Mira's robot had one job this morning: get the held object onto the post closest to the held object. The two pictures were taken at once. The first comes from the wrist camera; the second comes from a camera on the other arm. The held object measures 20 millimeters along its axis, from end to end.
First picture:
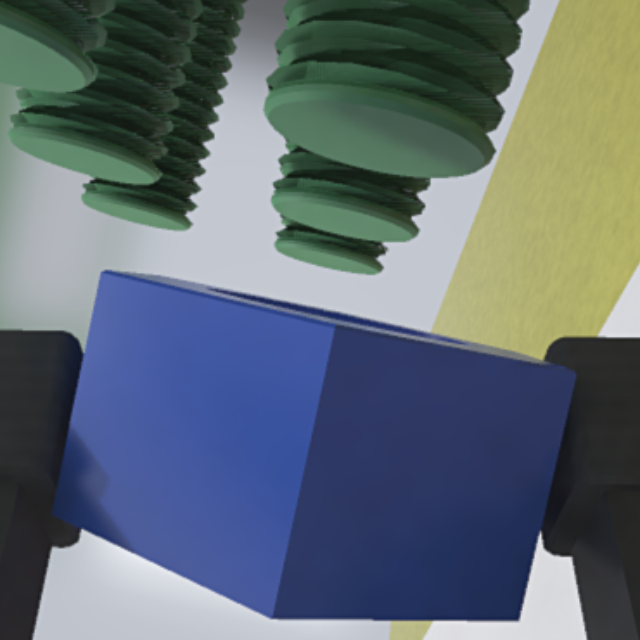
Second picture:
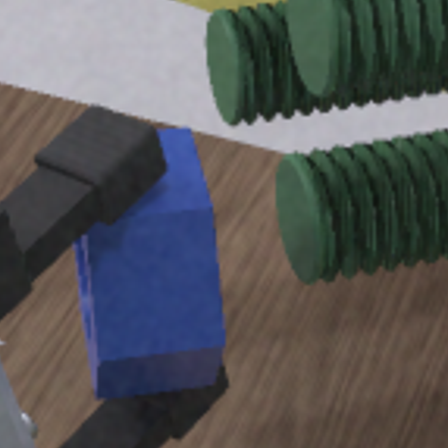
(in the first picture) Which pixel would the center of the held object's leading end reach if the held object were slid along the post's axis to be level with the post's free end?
[380, 128]
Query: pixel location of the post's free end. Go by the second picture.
[294, 220]
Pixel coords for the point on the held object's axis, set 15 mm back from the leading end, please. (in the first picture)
[302, 473]
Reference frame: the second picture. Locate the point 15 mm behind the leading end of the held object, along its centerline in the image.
[114, 267]
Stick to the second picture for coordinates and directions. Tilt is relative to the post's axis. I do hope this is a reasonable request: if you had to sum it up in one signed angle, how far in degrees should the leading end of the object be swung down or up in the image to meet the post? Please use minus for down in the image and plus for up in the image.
+3.0°
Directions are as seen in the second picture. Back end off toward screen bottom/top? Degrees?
Toward screen top, 3.0°
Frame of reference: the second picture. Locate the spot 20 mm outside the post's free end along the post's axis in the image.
[183, 239]
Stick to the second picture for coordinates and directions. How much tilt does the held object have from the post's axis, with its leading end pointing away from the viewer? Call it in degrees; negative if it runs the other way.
-5.0
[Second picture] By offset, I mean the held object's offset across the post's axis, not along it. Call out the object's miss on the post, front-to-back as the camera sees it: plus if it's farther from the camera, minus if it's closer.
-3.8 mm
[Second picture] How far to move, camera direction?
3.8 mm away from the camera.
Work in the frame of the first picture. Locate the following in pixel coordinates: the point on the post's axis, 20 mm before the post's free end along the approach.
[329, 339]
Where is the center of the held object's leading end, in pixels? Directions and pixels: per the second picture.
[202, 256]
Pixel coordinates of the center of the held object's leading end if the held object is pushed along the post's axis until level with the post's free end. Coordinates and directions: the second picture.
[303, 239]
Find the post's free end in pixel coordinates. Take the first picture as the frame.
[374, 143]
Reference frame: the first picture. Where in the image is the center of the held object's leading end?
[336, 315]
